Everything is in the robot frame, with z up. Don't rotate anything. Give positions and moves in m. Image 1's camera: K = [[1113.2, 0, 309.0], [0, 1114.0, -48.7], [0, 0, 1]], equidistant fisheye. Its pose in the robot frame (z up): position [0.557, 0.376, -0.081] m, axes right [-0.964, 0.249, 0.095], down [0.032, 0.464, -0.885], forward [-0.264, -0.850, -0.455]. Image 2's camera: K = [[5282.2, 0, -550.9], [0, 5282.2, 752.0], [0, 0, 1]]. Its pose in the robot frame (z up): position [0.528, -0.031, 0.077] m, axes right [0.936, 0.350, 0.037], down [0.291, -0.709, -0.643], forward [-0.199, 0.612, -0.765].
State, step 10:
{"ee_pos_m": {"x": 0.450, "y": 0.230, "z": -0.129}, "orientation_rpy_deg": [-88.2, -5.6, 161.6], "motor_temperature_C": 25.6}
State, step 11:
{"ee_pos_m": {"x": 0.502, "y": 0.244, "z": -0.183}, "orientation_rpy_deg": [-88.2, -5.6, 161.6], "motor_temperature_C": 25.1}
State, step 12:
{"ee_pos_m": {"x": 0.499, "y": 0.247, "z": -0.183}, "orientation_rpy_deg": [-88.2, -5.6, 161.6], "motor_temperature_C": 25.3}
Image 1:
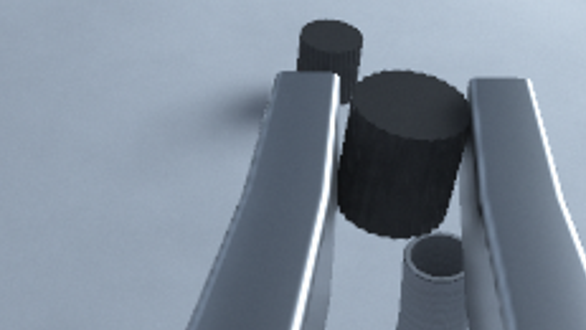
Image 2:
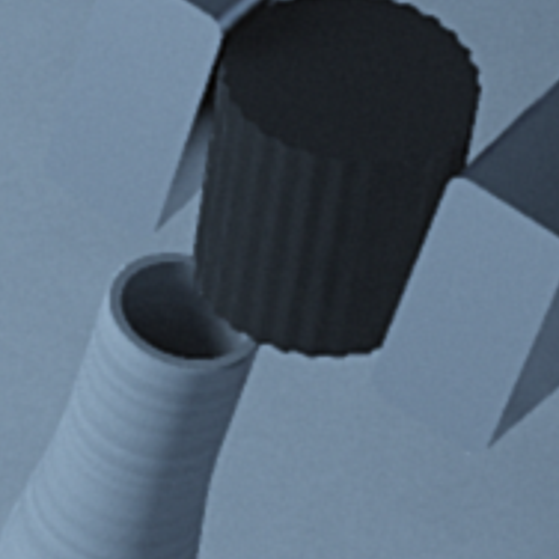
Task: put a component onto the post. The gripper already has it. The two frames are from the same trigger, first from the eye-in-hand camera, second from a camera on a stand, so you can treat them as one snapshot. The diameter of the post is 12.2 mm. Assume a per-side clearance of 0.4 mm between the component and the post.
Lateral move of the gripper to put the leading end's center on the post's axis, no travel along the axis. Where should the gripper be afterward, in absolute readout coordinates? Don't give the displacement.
{"x": 0.491, "y": 0.250, "z": -0.182}
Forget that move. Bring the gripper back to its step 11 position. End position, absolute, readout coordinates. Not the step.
{"x": 0.502, "y": 0.244, "z": -0.183}
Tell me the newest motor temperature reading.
25.3 C
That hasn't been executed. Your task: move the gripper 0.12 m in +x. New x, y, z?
{"x": 0.619, "y": 0.247, "z": -0.183}
